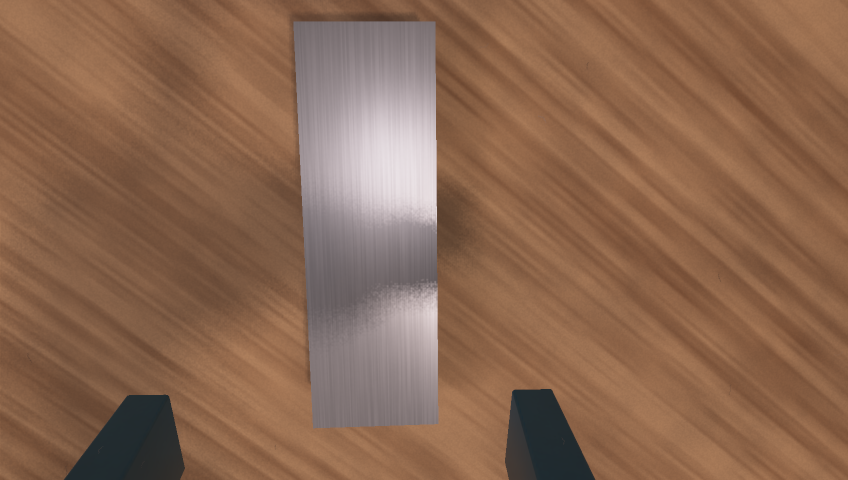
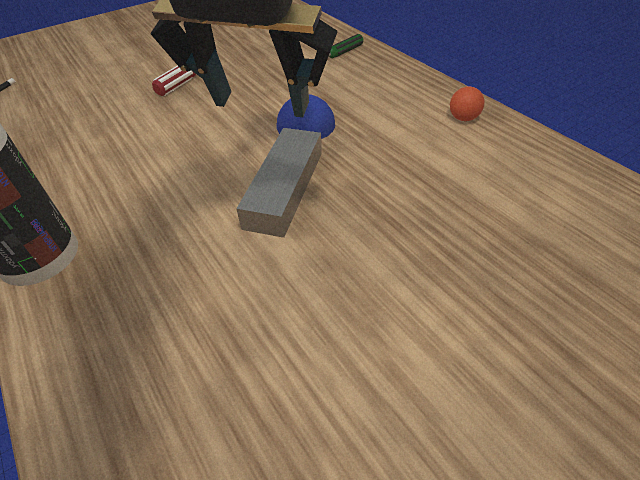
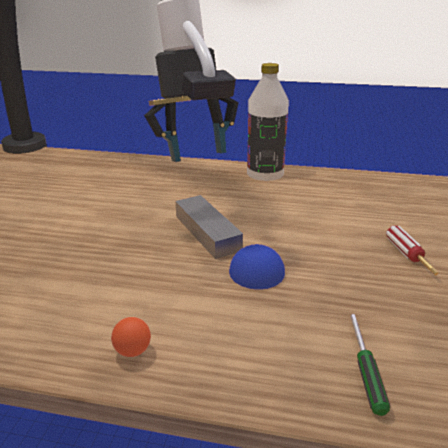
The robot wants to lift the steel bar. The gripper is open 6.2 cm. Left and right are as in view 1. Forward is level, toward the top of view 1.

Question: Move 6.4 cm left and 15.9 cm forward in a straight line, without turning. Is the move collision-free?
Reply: Yes
